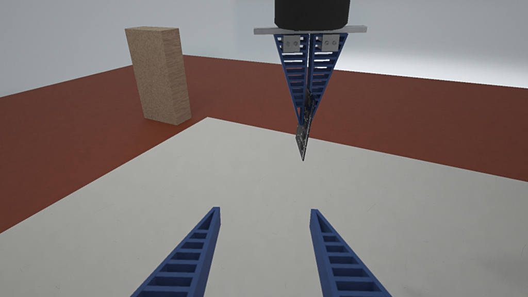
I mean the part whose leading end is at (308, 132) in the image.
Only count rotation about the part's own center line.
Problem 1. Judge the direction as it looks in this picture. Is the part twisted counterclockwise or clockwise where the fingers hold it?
Clockwise
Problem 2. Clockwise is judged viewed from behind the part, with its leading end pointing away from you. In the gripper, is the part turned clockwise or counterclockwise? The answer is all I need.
Counterclockwise
